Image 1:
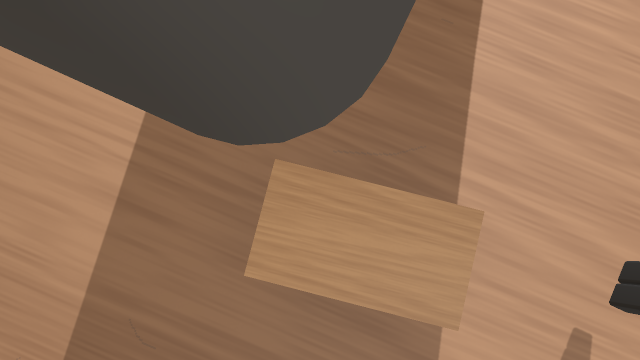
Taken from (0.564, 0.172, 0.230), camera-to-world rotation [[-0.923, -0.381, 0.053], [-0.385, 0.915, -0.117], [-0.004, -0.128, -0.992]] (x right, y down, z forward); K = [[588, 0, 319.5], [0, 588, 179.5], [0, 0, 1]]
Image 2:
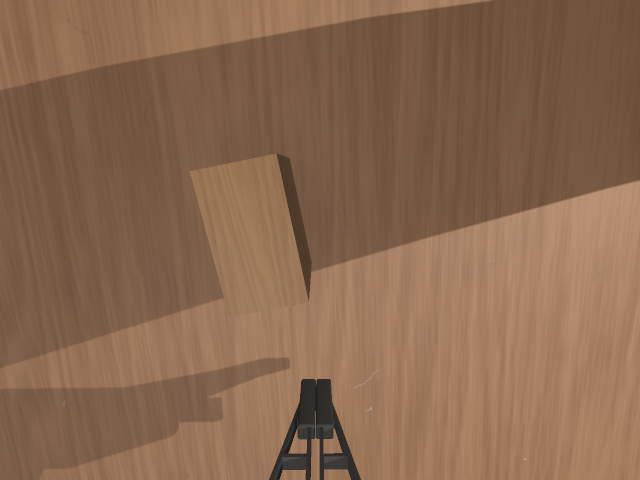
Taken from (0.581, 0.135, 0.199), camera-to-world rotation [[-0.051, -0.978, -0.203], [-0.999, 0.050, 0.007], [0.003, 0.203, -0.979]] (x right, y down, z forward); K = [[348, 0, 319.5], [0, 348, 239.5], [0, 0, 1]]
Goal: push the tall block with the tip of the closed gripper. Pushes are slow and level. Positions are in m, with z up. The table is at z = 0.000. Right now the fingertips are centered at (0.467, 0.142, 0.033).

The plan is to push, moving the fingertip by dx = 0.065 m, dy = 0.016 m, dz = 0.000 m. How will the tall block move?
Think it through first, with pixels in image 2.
The push goes from (316, 384) to (277, 269).
In image 2, it goes mostly up.
The center of mass is at (263, 226).
The push's line passes through the center of mass.
Pushing up, through the center of mass, slides it with almost no turn.
Answer: It slides along with almost no turn.

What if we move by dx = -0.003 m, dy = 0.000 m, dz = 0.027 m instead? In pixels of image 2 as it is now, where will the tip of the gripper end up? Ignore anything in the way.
(316, 426)
